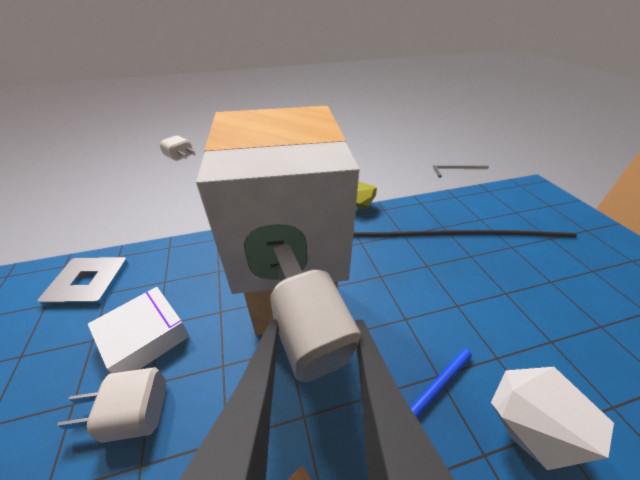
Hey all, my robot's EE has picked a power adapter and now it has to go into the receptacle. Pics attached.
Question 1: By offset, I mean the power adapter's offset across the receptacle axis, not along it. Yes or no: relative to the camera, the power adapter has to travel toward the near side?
No
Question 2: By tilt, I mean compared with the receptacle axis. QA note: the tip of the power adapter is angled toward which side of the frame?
Left
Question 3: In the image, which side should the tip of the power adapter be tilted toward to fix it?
Right
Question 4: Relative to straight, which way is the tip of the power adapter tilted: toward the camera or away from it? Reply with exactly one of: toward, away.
toward
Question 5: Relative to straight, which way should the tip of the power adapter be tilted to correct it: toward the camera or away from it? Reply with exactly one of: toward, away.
away
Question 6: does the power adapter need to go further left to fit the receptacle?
yes
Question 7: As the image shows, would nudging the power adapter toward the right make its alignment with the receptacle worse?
Yes
